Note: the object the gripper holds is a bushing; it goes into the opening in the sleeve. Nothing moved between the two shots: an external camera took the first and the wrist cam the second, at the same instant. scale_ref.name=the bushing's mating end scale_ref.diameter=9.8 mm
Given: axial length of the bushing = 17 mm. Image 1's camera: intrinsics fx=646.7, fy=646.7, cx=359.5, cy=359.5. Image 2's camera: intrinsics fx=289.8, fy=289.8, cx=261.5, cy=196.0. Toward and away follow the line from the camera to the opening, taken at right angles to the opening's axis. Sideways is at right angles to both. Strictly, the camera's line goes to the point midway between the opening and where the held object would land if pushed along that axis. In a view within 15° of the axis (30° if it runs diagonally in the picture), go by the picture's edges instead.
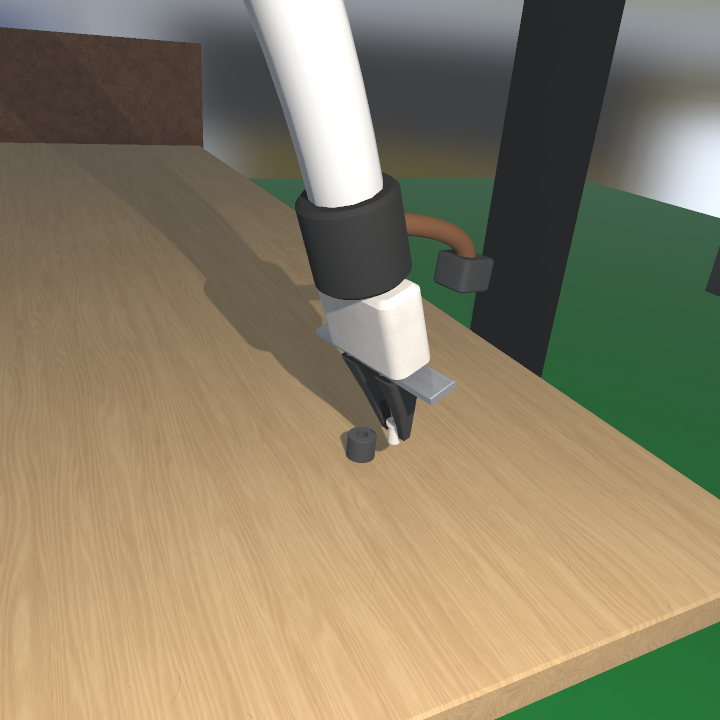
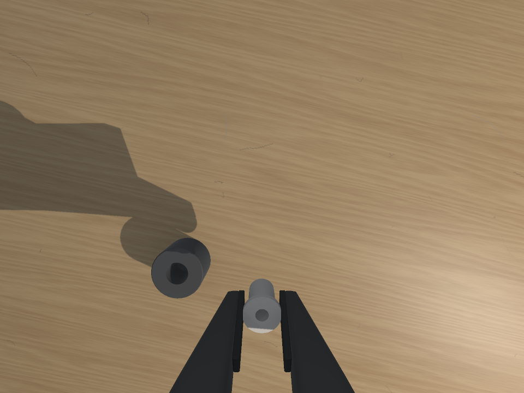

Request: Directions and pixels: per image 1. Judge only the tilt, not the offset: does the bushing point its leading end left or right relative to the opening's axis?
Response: Right

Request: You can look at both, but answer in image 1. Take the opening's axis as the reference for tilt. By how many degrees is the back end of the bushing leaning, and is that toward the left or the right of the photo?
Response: 3°, toward the left.

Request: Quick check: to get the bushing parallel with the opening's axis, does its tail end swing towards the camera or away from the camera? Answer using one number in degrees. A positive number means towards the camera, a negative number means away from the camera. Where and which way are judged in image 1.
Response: -3

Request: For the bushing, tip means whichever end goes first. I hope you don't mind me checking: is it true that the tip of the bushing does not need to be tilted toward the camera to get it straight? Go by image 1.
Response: No

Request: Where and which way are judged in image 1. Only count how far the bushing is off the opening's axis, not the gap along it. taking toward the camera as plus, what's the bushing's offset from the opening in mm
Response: +28.2 mm

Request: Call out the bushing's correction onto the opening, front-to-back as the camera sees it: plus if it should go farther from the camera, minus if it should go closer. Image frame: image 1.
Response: +28.2 mm

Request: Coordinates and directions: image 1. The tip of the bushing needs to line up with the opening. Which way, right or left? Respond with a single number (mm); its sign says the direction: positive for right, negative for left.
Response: -24.6
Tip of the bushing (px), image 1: (394, 440)
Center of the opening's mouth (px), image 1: (362, 434)
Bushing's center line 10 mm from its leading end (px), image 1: (394, 429)
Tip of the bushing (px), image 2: (261, 290)
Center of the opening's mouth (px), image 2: (176, 273)
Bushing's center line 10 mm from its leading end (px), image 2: (261, 303)
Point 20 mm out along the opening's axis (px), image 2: (161, 292)
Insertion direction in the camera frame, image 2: [0.00, -0.09, 1.00]
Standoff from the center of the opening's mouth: 15.0 mm
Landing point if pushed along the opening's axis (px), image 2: (261, 276)
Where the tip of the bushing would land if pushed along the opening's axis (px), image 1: (392, 457)
